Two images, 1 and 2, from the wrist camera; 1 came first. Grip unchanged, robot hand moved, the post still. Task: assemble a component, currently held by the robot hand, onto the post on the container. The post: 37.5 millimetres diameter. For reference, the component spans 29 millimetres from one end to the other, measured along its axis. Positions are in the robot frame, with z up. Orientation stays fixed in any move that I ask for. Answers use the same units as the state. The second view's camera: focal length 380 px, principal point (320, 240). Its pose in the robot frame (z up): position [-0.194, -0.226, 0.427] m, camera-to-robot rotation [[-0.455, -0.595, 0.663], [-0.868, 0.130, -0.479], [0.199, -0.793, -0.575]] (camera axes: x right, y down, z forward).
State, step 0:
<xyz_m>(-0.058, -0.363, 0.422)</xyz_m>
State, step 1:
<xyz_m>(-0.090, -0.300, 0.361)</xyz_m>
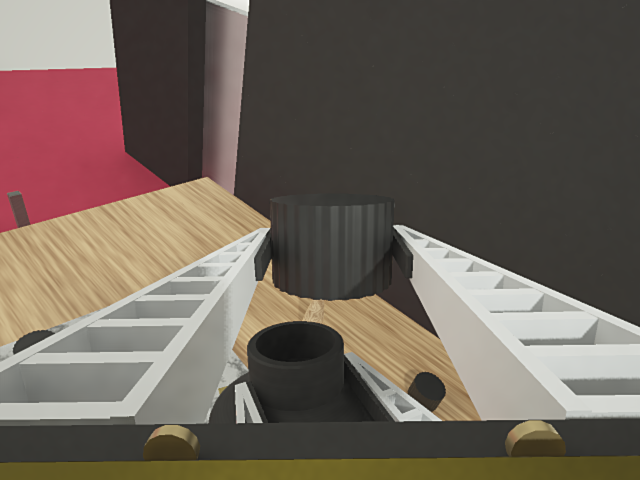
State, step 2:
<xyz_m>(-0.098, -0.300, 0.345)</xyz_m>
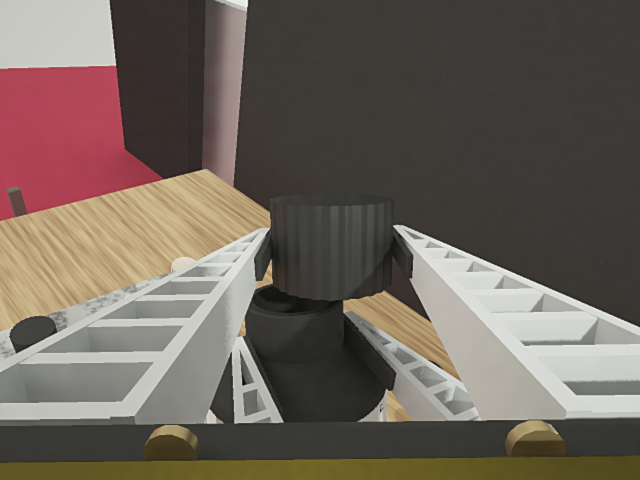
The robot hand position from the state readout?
(-0.098, -0.300, 0.345)
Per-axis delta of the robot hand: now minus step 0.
(-0.040, 0.063, -0.077)
